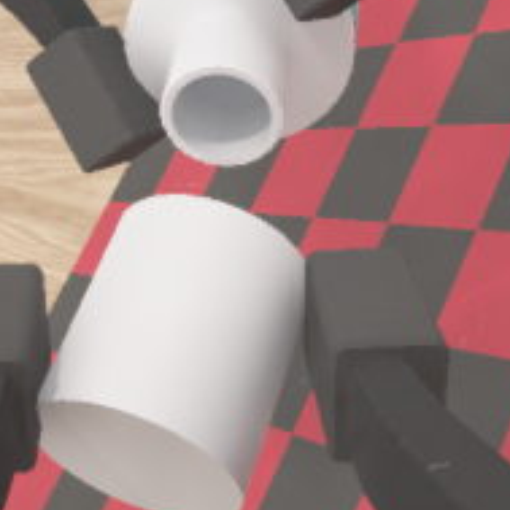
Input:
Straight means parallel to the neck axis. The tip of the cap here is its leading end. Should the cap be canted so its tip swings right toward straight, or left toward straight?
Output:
Left
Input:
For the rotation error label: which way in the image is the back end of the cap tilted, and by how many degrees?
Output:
Left, 9°
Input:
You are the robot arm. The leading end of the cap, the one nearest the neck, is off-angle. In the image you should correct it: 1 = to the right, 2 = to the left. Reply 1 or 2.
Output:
2
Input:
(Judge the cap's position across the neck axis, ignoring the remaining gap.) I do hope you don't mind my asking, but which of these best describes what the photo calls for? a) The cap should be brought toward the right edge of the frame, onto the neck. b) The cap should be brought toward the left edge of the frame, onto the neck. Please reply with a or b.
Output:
b
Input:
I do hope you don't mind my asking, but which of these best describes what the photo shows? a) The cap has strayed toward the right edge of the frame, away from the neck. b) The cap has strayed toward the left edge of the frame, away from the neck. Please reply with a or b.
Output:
a
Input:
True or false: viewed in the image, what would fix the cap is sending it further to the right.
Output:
False
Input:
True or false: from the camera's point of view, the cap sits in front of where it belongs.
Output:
True
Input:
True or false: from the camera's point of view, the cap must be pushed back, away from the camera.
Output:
True
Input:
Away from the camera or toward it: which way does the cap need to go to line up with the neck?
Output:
away
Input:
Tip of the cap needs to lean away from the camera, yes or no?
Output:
Yes
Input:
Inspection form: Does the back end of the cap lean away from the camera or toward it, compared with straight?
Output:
The back end leans 16° away from the camera.
